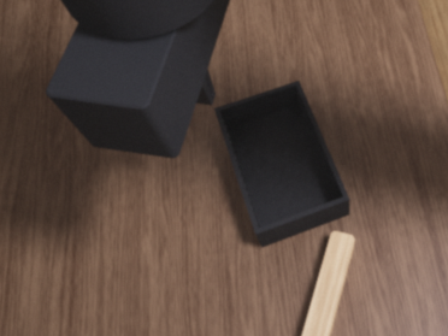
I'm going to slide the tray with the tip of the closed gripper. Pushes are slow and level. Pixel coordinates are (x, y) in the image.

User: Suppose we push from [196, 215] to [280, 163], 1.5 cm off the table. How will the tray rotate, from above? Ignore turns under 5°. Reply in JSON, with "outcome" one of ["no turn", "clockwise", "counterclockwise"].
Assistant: {"outcome": "no turn"}
